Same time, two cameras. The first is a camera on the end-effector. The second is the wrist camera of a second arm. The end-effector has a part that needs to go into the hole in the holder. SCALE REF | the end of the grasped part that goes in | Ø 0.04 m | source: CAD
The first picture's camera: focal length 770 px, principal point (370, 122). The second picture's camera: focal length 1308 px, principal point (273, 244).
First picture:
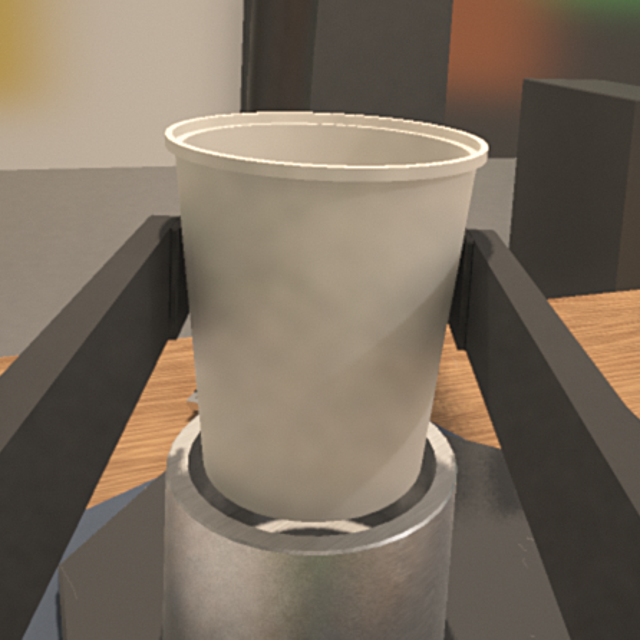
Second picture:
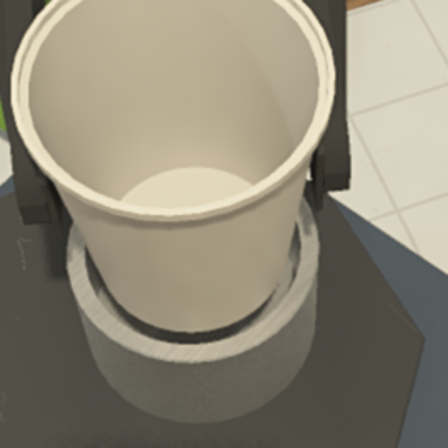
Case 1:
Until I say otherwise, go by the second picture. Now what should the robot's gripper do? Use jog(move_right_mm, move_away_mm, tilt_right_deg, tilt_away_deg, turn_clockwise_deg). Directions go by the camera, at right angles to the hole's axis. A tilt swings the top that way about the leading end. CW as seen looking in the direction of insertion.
jog(0.0, 0.0, 0, 0, 0)
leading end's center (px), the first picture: (313, 451)
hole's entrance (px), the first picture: (313, 452)
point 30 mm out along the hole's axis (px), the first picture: (321, 298)
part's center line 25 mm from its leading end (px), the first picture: (319, 323)
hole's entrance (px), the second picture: (192, 246)
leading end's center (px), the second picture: (193, 246)
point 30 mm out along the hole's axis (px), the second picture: (183, 169)
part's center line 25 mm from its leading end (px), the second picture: (185, 183)
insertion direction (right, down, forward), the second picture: [0.01, 0.49, 0.87]
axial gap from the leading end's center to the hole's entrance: 0 mm
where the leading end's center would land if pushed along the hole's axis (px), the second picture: (193, 246)
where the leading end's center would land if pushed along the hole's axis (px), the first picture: (313, 452)
